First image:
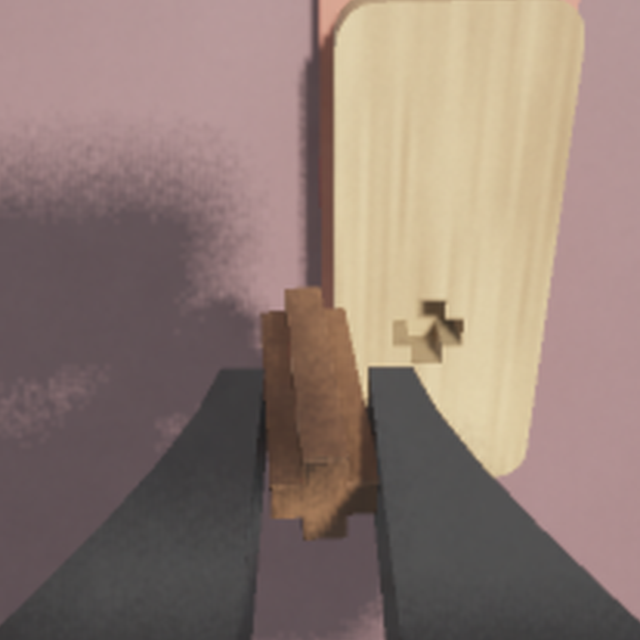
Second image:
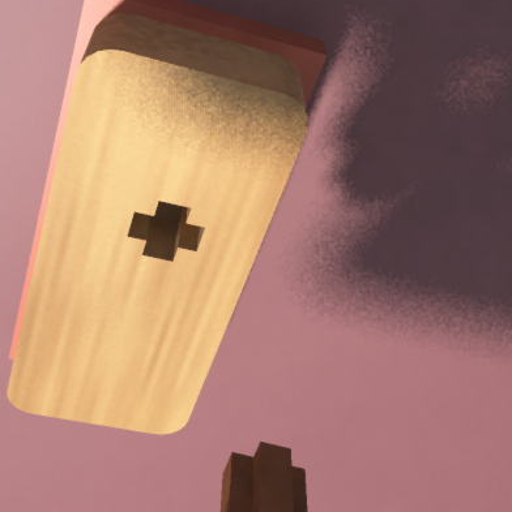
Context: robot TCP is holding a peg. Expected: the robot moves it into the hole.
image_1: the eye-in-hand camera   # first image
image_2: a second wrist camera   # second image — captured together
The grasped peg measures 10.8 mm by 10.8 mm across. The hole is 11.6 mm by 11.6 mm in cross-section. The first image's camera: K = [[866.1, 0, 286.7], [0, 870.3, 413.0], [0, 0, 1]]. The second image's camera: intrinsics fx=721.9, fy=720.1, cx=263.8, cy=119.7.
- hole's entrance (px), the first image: (427, 332)
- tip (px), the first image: (302, 323)
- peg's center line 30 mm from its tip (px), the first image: (322, 475)
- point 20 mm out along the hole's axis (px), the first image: (443, 393)
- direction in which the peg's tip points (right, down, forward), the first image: [-0.05, -0.60, 0.80]
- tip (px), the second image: (263, 469)
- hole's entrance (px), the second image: (166, 232)
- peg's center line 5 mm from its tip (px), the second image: (263, 500)
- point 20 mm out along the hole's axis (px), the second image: (155, 325)
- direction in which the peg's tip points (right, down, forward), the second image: [0.00, -0.41, 0.91]
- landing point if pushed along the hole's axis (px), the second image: (257, 322)
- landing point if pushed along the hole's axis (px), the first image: (304, 245)
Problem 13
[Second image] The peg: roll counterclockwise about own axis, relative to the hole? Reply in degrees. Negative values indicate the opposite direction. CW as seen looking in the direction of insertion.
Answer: 0
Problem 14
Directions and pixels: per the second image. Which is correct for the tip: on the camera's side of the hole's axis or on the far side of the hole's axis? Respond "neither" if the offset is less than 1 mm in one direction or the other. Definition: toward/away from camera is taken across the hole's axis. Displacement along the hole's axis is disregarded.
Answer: far side
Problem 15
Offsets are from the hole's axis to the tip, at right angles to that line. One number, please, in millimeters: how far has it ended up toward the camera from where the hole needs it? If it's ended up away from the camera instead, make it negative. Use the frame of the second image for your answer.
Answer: -20.0 mm
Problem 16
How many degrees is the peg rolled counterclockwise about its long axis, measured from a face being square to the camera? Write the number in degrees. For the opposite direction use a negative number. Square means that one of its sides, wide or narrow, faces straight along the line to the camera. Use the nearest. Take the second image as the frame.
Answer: -18
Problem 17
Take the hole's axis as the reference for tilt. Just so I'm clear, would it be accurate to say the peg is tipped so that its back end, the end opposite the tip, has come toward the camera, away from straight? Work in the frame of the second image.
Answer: Yes
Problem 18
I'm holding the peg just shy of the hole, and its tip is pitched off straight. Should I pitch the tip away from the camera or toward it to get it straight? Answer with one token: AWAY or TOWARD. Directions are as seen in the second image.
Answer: TOWARD
